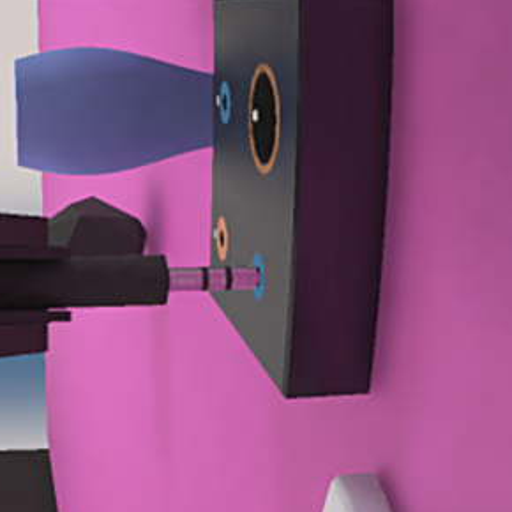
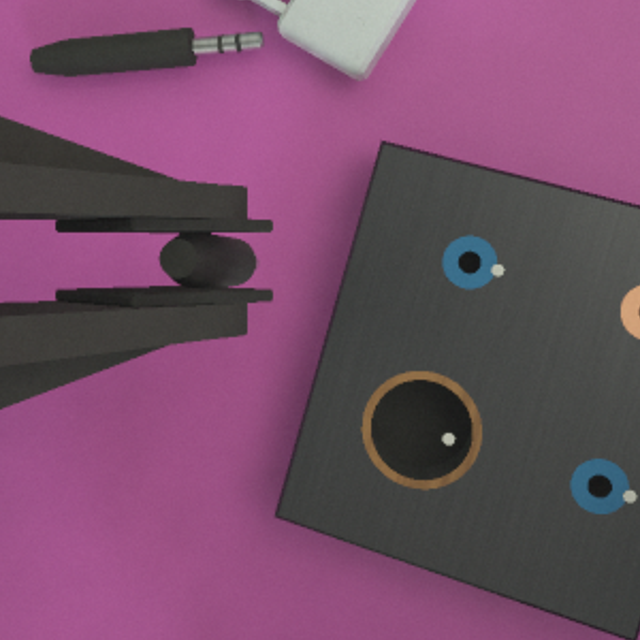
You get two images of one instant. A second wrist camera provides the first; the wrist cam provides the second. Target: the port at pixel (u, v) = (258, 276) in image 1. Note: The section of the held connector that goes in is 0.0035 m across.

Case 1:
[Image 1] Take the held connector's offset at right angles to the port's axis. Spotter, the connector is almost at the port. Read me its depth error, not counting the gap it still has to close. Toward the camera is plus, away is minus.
+36 mm

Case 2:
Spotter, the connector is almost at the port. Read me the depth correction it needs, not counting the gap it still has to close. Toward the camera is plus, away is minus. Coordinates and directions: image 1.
-36 mm
